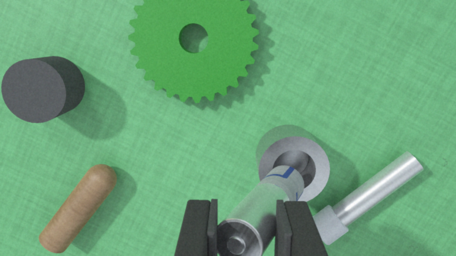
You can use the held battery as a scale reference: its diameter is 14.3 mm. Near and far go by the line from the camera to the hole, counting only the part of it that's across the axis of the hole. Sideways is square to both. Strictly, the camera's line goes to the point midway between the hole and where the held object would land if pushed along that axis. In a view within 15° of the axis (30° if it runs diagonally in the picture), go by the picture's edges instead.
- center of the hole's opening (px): (294, 170)
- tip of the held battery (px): (285, 183)
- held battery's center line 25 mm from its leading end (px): (265, 208)
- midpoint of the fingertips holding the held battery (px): (246, 230)
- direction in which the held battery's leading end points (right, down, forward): [0.38, -0.21, 0.90]
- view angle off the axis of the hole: 20°
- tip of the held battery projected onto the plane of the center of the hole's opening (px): (284, 181)
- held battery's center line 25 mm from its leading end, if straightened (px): (295, 210)
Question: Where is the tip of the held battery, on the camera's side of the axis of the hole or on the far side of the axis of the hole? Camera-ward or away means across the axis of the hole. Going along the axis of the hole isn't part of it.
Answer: far side
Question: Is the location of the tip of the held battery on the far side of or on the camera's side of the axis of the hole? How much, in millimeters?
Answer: 2.5 mm to the far side
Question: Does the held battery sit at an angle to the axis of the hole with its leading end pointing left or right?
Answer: right
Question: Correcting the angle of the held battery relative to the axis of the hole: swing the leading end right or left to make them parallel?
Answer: left
